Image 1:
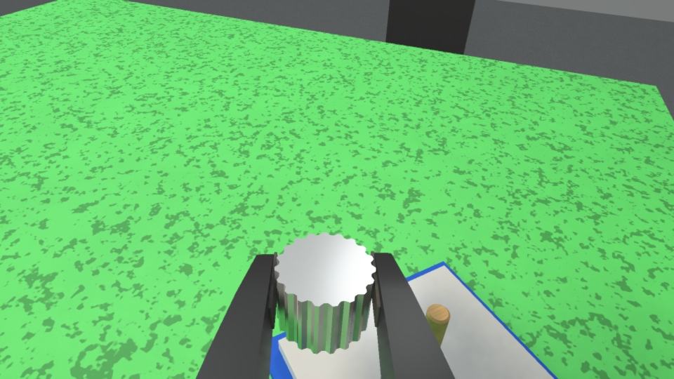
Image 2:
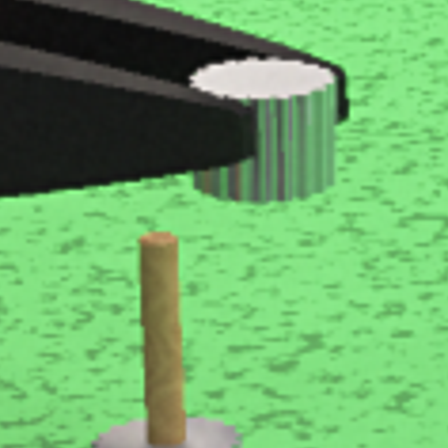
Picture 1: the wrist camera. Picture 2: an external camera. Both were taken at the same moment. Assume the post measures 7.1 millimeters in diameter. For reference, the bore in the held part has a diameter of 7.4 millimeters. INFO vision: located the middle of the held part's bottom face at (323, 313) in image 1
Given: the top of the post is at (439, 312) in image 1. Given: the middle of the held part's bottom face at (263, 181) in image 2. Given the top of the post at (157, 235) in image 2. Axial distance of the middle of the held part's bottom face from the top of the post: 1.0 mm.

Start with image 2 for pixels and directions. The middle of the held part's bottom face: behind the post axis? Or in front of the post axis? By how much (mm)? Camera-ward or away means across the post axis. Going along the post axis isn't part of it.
behind, 28.9 mm
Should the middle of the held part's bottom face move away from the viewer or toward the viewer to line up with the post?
toward
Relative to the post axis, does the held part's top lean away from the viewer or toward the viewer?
toward
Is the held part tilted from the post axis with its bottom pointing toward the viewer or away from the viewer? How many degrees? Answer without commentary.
away, 2°
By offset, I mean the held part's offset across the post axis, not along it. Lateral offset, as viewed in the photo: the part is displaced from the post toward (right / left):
Right
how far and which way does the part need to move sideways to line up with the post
19.6 mm left
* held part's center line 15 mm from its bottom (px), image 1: (324, 278)
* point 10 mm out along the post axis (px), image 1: (445, 291)
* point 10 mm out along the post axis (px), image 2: (154, 181)
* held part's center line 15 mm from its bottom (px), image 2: (262, 103)
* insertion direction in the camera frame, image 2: [0.03, 0.99, 0.15]
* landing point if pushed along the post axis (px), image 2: (264, 186)
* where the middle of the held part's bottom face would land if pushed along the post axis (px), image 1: (323, 315)
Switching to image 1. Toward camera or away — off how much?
9.3 mm toward the camera.
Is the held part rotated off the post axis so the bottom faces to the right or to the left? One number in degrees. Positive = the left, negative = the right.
1
